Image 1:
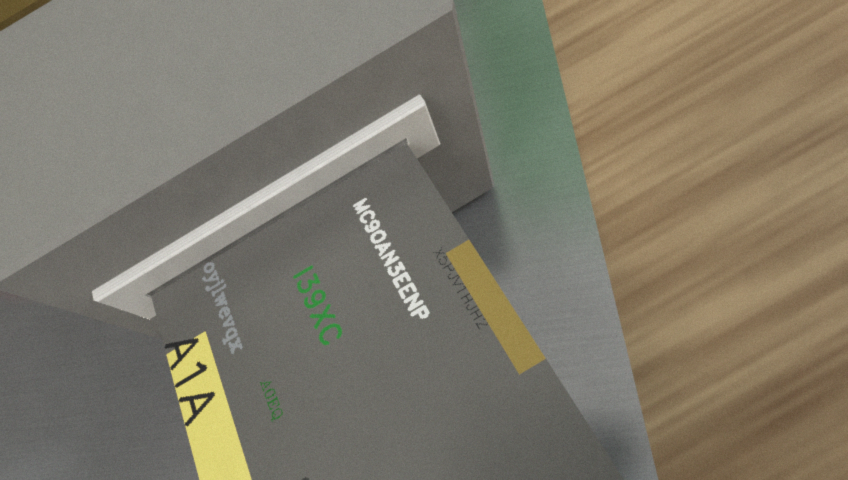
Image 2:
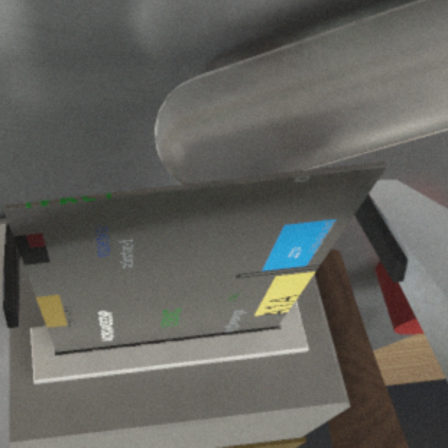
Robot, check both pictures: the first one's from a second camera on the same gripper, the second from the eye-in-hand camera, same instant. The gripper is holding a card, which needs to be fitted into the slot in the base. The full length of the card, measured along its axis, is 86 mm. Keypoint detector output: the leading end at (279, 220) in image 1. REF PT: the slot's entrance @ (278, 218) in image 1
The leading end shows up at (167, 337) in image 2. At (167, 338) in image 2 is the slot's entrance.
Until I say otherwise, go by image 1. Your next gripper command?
It's lined up and straight, so slide it straight in.
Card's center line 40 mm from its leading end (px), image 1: (369, 423)
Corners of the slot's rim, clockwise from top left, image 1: (149, 293), (403, 140), (405, 145), (156, 295)
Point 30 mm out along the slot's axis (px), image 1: (342, 362)
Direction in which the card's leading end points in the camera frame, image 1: [-0.46, -0.77, 0.44]
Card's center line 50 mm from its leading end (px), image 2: (179, 269)
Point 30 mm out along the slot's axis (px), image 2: (173, 302)
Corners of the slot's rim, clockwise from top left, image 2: (57, 347), (276, 321), (277, 328), (57, 354)
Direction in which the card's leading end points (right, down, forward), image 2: [0.04, 0.51, 0.86]
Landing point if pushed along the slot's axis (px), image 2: (167, 337)
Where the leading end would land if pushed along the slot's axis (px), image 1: (279, 218)
